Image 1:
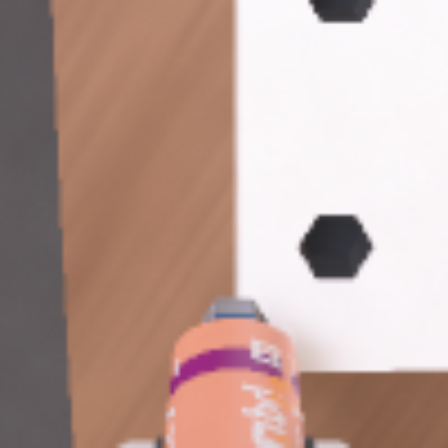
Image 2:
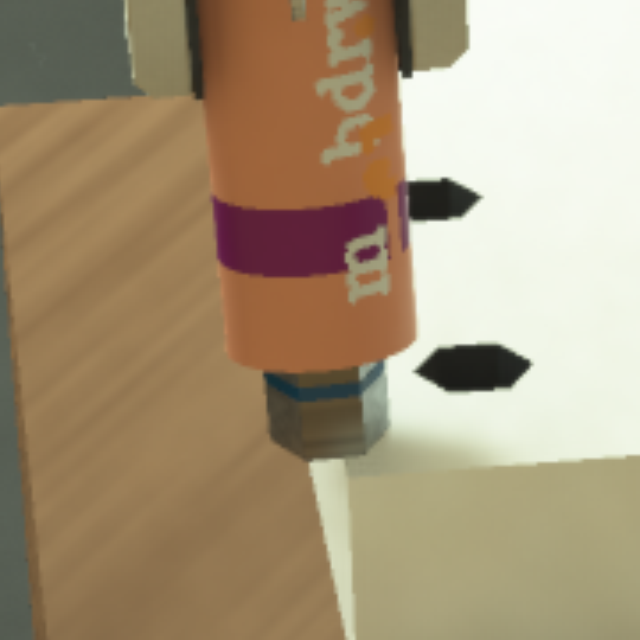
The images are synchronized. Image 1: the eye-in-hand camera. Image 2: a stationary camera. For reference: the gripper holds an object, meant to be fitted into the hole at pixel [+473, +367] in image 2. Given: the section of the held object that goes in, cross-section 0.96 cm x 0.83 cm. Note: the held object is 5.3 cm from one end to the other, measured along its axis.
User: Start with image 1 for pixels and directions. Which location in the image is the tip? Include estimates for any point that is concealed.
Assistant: [234, 327]
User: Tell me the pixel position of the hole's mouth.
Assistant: [335, 247]
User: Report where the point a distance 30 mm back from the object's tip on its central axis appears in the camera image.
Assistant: [234, 442]
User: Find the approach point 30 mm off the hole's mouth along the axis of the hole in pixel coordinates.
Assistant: [365, 351]
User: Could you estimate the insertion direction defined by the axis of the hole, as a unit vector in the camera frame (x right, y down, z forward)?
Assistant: [-0.04, -0.39, 0.92]
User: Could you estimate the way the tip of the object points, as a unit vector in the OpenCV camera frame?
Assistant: [0.00, -0.39, 0.92]
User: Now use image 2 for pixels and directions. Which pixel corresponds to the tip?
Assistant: [330, 435]
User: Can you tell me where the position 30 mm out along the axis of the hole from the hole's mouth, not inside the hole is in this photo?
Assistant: [464, 23]
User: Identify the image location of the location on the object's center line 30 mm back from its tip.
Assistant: [300, 86]
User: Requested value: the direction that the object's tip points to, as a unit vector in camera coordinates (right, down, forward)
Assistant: [0.05, 0.86, 0.50]
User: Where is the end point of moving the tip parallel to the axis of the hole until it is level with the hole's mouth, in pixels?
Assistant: [330, 439]
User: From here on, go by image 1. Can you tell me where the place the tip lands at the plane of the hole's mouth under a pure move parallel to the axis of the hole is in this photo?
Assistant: [234, 326]
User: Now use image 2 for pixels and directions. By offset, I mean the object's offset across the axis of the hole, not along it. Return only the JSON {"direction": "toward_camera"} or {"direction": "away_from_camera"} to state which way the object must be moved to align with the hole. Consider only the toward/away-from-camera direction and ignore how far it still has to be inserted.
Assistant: {"direction": "away_from_camera"}
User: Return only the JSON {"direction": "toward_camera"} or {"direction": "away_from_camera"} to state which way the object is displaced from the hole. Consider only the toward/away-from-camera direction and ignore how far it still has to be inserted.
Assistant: {"direction": "toward_camera"}
